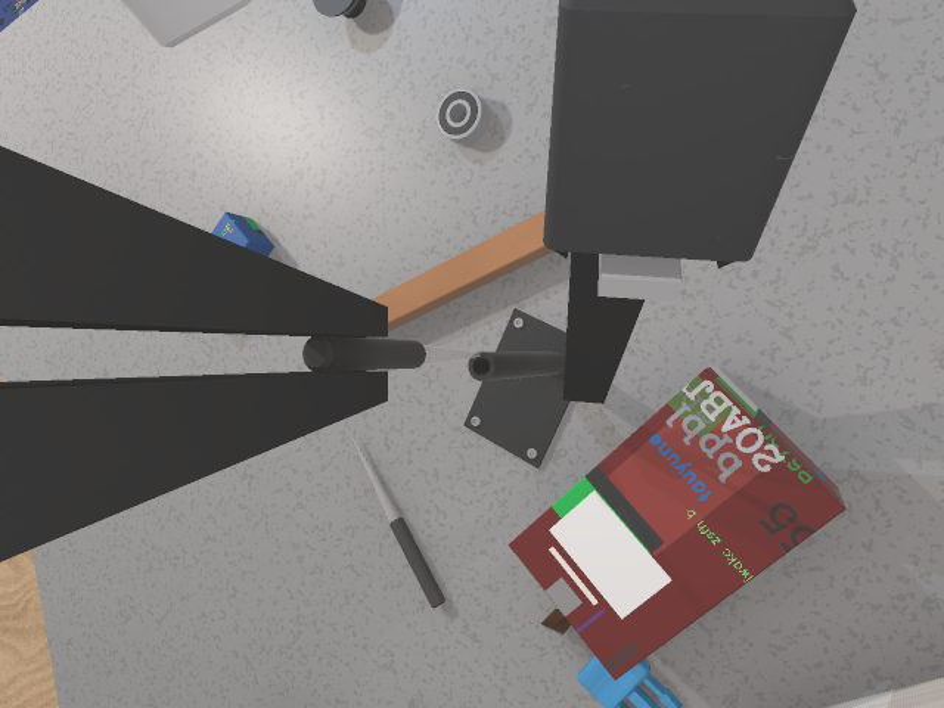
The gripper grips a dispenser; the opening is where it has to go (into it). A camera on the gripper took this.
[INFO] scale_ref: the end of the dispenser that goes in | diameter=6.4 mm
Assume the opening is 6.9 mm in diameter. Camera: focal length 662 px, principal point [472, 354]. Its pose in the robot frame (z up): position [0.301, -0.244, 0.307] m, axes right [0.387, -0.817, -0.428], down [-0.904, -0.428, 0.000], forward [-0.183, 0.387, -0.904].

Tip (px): [478, 354]
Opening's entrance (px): [481, 366]
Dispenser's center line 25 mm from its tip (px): [450, 354]
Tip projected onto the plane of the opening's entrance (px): [478, 354]
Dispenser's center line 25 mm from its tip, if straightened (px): [447, 355]
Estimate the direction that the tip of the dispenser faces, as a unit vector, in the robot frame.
[-0.03, 0.05, -1.00]
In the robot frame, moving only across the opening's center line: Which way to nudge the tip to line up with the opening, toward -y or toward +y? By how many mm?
-y, 3 mm
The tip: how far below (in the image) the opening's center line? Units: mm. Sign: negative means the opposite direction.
-4
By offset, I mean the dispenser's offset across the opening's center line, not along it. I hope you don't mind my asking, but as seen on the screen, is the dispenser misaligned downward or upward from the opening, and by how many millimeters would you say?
Upward, 4 mm
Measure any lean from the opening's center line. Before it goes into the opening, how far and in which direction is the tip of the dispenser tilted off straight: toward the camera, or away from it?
3.3° away from the camera
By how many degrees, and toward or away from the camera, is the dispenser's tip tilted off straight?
3.3 degrees, away from the camera.
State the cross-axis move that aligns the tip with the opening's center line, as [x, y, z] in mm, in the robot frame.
[-3.3, -2.6, 0.0]
